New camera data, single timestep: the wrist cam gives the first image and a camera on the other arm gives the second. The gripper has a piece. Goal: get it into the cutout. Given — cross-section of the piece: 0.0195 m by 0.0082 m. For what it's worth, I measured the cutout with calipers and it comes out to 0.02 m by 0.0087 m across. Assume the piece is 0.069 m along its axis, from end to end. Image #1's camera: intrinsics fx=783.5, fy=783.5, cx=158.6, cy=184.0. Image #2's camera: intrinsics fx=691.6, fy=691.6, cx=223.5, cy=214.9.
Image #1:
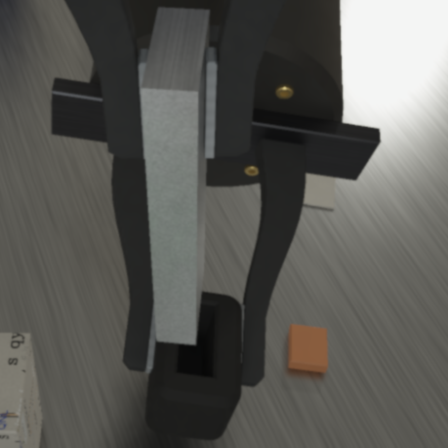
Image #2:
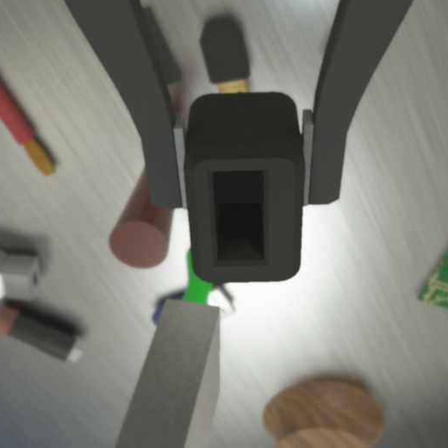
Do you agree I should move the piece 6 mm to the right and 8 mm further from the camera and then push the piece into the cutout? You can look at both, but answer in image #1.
Not yet. Tilt the piece's back end 9° to the right, pivoting on its tip. Roll it 3° anticlockwise, as seen from its back end. Then make that move, and slide it straight in.
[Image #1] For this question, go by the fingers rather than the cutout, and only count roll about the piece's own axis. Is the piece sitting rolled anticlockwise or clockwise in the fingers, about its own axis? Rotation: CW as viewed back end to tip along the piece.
clockwise
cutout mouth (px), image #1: (197, 336)
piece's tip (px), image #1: (181, 303)
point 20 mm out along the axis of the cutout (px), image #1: (212, 291)
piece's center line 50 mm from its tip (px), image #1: (178, 138)
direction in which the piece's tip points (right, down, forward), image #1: [0.03, 0.67, 0.74]
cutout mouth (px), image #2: (239, 220)
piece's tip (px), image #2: (194, 347)
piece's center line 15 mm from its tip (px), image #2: (171, 427)
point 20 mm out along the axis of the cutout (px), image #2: (240, 299)
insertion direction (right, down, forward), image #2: [0.01, -0.60, 0.80]
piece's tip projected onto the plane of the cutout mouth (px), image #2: (200, 250)
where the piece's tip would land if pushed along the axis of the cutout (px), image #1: (165, 356)
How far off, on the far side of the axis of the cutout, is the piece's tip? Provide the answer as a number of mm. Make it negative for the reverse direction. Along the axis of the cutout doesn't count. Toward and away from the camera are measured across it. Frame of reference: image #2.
7
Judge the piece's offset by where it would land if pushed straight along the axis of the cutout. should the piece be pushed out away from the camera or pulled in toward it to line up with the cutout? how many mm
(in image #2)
pulled in toward the camera, 7 mm
